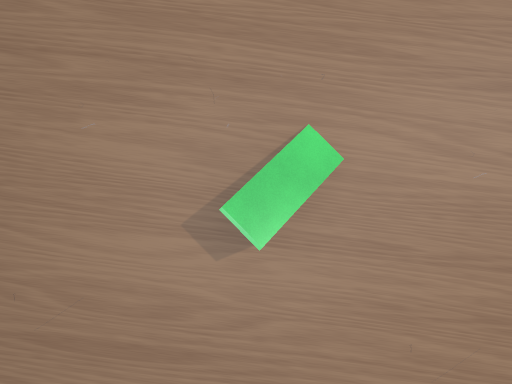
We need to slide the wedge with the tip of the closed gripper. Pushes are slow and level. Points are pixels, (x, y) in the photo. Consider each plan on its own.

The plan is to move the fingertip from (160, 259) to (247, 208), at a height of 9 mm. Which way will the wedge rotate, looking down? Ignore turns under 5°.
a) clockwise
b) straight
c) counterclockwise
b

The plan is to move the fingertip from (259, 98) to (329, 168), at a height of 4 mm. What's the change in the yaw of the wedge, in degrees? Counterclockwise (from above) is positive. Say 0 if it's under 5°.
-36

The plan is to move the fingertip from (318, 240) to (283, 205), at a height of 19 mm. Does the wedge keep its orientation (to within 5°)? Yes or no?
Yes
